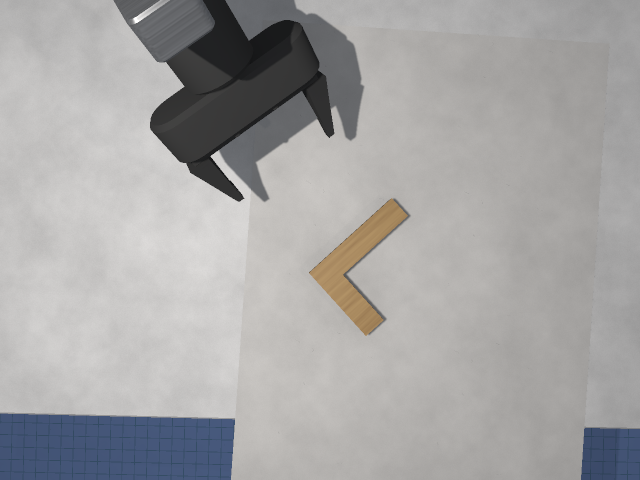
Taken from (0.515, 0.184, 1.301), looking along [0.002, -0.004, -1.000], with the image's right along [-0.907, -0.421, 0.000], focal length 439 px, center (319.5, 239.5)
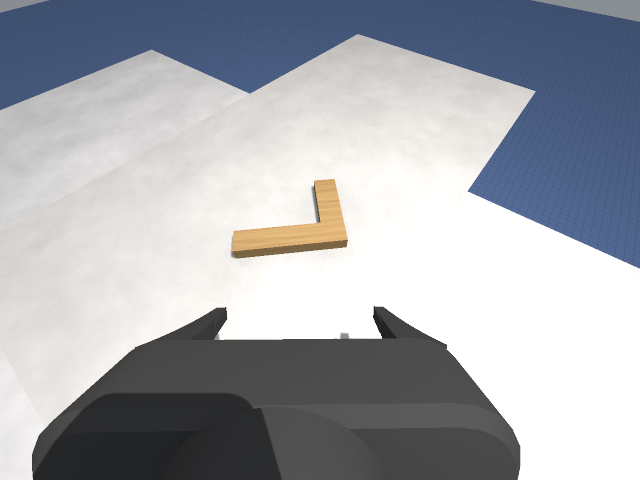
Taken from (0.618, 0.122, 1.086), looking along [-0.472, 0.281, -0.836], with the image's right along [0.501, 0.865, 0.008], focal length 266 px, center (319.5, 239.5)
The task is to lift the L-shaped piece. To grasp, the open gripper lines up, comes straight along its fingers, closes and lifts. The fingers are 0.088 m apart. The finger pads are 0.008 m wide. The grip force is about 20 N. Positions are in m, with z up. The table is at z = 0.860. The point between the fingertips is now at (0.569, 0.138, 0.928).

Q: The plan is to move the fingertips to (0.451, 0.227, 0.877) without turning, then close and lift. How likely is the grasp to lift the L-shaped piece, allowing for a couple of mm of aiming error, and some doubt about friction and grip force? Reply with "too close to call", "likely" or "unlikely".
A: too close to call

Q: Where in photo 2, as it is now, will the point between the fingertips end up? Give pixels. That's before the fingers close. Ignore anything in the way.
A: (325, 192)

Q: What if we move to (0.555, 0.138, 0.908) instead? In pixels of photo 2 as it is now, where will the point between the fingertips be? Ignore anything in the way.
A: (292, 305)

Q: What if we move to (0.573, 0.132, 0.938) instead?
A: (293, 319)

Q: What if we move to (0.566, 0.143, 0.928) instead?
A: (305, 305)

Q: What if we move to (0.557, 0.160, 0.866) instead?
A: (320, 311)
